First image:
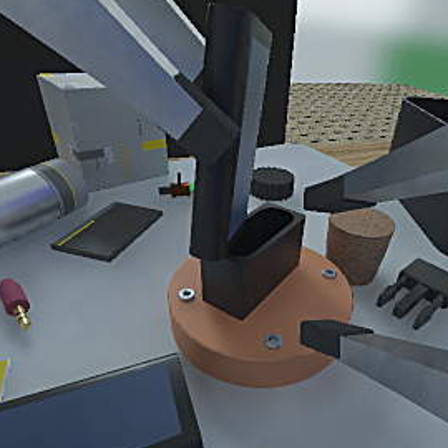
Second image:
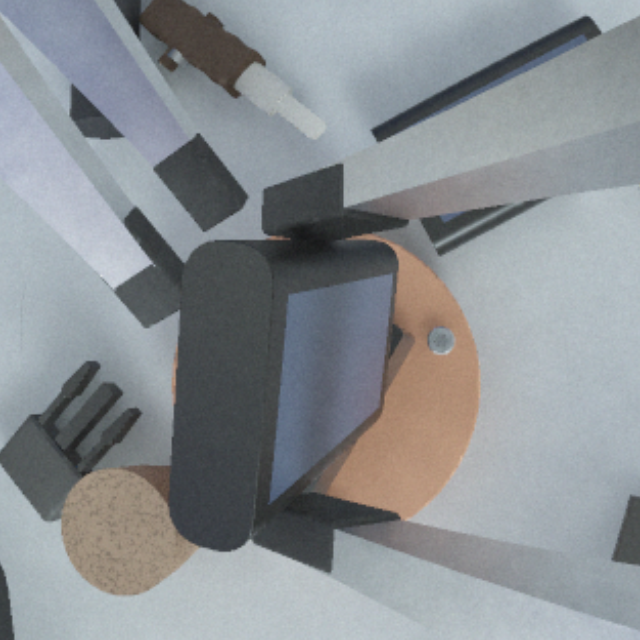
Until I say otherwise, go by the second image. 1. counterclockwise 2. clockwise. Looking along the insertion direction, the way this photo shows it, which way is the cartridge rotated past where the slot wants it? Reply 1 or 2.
1

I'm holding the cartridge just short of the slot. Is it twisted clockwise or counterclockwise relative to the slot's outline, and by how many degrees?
Counterclockwise, 22.0 degrees.

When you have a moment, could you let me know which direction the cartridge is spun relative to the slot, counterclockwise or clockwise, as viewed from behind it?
Counterclockwise

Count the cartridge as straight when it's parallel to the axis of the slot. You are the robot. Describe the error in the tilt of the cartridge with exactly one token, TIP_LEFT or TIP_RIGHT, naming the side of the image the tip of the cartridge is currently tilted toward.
TIP_RIGHT

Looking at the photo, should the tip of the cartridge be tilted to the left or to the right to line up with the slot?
To the left.

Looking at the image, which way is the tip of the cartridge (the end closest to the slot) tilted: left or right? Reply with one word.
right

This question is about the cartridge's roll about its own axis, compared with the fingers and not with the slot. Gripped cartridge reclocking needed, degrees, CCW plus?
+7.2°

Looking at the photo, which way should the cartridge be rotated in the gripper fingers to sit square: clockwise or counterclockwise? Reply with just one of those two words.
counterclockwise

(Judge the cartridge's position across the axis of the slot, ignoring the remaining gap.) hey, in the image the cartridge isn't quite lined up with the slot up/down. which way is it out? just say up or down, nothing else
up

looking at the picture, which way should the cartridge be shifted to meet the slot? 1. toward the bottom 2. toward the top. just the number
1

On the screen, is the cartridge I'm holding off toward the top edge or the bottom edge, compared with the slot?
top

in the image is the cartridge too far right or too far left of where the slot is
too far right

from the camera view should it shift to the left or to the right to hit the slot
to the left

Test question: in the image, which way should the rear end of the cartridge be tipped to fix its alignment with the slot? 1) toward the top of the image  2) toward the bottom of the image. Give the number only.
1

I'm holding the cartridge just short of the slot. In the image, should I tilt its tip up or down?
Down
